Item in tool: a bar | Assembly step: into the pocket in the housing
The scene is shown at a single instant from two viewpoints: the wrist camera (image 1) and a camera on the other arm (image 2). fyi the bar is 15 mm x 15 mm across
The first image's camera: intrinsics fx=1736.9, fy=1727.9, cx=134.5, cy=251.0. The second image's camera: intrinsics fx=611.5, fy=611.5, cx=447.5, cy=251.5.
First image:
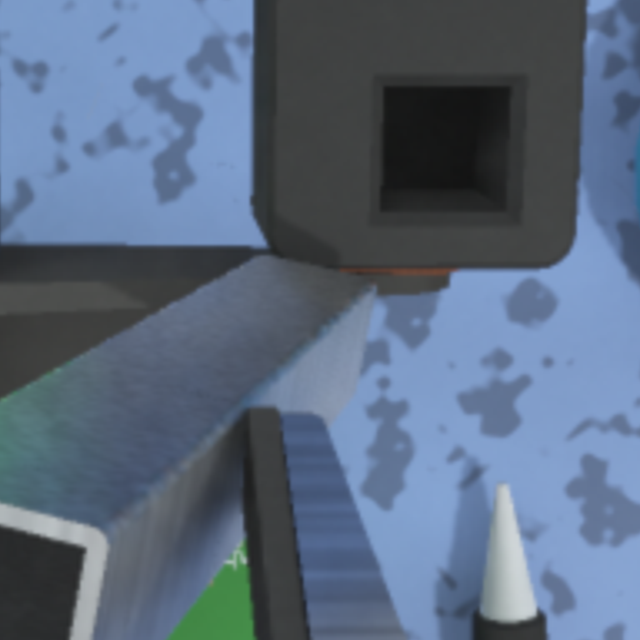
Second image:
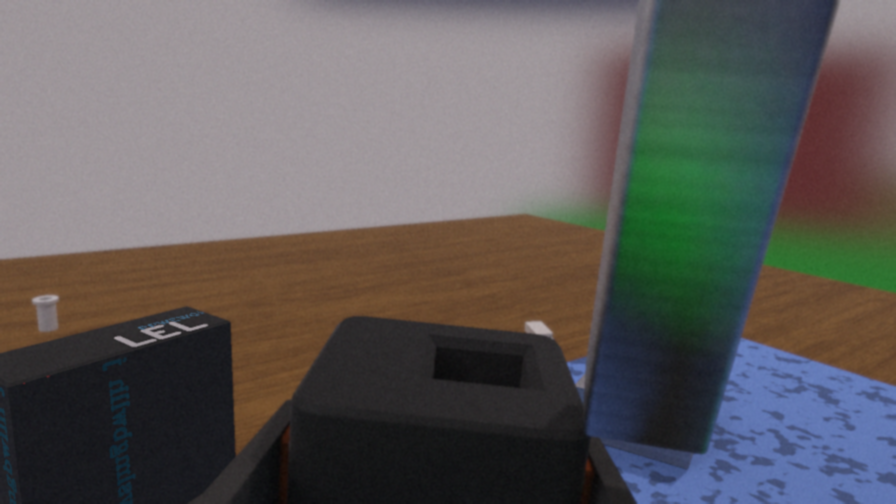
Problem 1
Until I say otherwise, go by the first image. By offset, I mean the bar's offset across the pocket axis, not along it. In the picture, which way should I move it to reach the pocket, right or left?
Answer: right
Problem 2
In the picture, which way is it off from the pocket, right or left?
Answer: left
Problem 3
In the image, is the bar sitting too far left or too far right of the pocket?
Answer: Left
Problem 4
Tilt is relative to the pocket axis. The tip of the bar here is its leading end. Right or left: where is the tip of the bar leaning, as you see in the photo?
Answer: right
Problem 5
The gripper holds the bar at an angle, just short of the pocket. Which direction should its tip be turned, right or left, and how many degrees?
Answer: Left, 16 degrees
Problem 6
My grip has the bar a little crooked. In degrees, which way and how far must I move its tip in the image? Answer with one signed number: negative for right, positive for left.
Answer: 16°
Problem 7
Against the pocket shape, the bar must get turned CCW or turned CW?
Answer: CCW
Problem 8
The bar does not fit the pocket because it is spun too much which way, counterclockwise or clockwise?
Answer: clockwise
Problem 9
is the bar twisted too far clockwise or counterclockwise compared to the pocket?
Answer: clockwise
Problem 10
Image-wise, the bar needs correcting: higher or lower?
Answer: Higher
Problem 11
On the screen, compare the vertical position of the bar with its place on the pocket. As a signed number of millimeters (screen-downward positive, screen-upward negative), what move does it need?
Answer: -20.7 mm
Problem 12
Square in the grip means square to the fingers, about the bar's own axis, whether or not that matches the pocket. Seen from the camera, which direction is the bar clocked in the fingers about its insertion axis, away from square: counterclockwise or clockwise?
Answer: clockwise
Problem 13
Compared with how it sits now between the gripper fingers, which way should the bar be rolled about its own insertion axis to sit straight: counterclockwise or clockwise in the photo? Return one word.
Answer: counterclockwise
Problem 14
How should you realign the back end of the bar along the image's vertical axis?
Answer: Tilt it down
